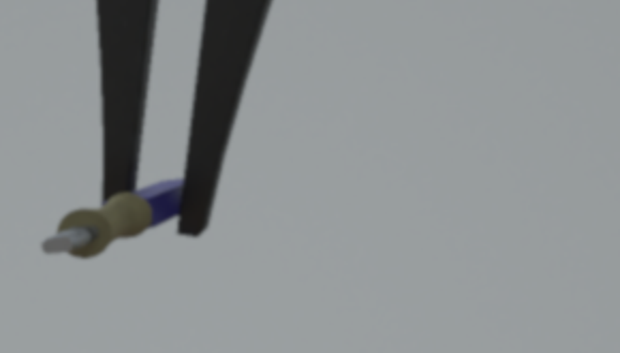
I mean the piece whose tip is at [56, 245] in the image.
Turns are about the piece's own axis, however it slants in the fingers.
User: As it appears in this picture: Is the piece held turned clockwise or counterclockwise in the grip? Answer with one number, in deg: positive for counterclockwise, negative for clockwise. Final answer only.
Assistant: 15.3

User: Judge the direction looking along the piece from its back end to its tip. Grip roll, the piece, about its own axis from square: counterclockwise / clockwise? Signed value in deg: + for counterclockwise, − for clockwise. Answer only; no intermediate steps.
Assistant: -15.3

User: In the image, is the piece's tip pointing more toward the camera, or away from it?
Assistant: Toward

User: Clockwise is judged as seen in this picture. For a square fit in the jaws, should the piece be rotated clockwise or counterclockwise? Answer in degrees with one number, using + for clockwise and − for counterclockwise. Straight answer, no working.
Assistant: 15.3

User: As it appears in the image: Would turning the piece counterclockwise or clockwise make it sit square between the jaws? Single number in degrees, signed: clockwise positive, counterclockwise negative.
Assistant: 15.3
